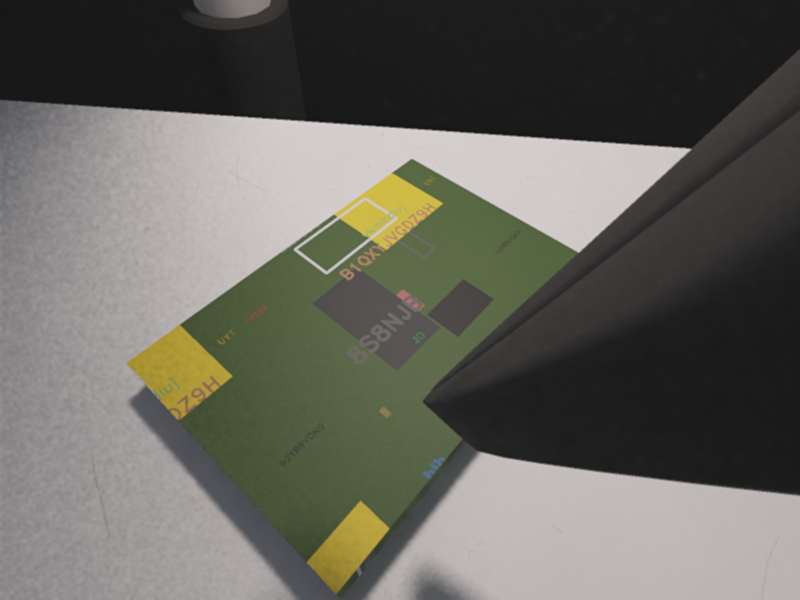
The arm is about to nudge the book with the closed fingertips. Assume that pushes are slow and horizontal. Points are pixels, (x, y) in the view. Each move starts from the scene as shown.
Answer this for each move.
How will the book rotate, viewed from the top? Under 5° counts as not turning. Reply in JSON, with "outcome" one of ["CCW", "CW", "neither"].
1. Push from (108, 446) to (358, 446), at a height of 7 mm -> {"outcome": "CCW"}
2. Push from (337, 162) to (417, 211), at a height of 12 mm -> {"outcome": "CW"}
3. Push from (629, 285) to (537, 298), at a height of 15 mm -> {"outcome": "CCW"}
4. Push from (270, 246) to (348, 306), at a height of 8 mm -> {"outcome": "neither"}
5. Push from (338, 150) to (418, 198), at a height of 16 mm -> {"outcome": "CW"}
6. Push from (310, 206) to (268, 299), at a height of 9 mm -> {"outcome": "CCW"}
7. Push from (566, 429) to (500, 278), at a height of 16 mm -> {"outcome": "CCW"}
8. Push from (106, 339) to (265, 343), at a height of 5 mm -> {"outcome": "CCW"}
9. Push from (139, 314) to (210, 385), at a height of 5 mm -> {"outcome": "CCW"}
